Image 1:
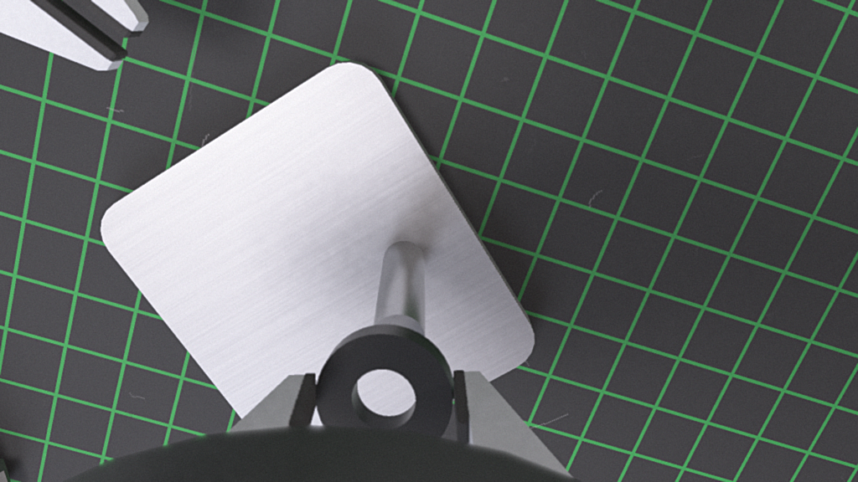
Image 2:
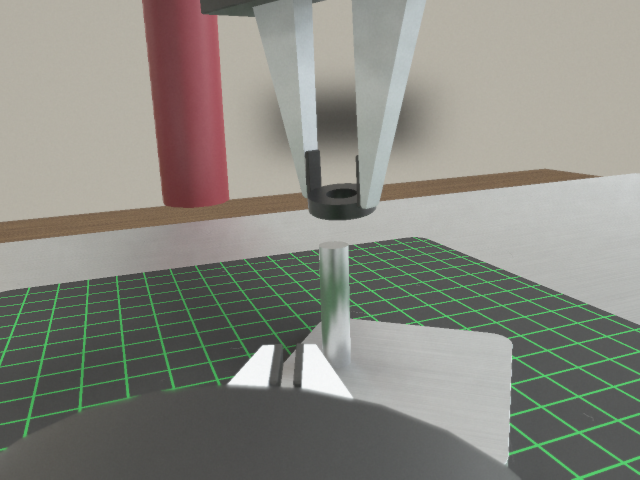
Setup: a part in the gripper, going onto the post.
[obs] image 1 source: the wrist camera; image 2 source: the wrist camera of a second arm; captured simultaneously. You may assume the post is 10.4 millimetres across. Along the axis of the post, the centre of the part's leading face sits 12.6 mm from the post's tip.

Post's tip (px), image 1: [398, 339]
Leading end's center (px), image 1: [387, 387]
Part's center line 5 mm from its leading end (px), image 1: [384, 398]
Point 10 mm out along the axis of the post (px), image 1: [396, 363]
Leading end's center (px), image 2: [342, 208]
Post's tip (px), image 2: [333, 244]
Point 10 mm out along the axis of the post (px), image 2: [332, 216]
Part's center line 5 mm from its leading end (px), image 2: [341, 195]
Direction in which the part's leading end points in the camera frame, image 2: [0.07, 0.92, 0.39]
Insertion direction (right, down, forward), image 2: [0.03, 0.97, 0.26]
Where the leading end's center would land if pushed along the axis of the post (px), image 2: [343, 243]
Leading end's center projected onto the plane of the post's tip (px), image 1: [390, 354]
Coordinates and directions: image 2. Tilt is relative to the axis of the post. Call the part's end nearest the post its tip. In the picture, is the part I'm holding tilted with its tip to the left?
No
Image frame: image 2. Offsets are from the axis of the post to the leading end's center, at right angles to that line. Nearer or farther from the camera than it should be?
farther
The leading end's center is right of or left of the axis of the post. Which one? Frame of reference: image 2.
Right
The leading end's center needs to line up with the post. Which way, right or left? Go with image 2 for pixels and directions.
Left
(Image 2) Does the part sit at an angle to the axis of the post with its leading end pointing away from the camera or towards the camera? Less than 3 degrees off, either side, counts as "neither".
Away
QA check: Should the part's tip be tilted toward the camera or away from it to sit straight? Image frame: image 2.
The tip should be tilted 8.3° toward the camera.
